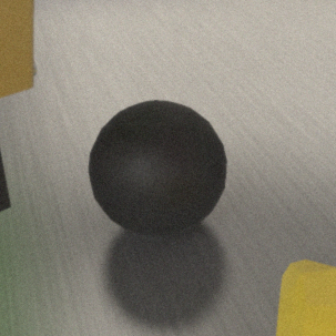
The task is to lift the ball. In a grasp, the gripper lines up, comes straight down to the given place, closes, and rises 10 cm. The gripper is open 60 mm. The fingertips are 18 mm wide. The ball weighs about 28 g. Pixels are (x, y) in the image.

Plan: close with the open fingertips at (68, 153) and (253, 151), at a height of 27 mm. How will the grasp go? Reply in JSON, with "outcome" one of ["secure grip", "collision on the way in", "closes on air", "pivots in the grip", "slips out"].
{"outcome": "secure grip"}
